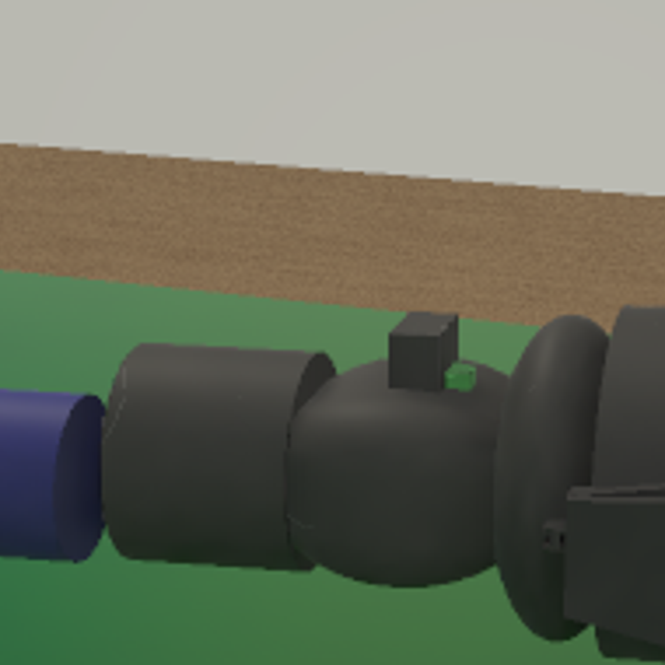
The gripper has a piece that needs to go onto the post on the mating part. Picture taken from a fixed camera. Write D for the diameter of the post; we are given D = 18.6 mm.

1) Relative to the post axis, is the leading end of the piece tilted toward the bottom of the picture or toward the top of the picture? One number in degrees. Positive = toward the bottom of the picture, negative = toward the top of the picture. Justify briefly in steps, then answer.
Leading end at (137, 450)
50 mm back along its center line: (576, 478)
If it were straight, that would be at (576, 478)
The difference has a component of 0.0 px toward the bottom of the picture
At about 9.25 px/mm, that's 0.0 / 9.25 = 0.0 mm
Its tail end leans asin(0.0 / 50) = 0° that way
=> 0
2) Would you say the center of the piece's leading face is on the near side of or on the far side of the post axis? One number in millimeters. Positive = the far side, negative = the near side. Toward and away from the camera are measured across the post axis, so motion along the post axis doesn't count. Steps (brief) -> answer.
Leading end at (137, 450), post at (85, 478)
Gap along the axis ≈ 3.7 mm
Pushed straight on, it lands at (106, 448)
Its miss has a component of 18.6 px to the far side
Scale that way ≈ 3.2 px/mm
Offset = 18.6 / 3.2 = 5.8 mm
=> 5.8
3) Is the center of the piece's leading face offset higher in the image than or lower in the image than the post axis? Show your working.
Leading end at (137, 450), post at (85, 478)
Gap along the axis ≈ 3.7 mm
Pushed straight on, it lands at (106, 448)
Its miss has a component of 30.7 px toward the top of the picture
Scale that way ≈ 9.01 px/mm
Offset = 30.7 / 9.01 = 3.4 mm
=> higher
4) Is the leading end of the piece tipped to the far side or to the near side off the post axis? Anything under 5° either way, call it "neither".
neither
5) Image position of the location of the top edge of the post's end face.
(91, 394)
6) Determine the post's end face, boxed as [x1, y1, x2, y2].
[52, 394, 115, 562]
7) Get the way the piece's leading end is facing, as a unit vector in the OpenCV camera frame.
[-0.98, -0.05, 0.18]
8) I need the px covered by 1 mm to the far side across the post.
3.3
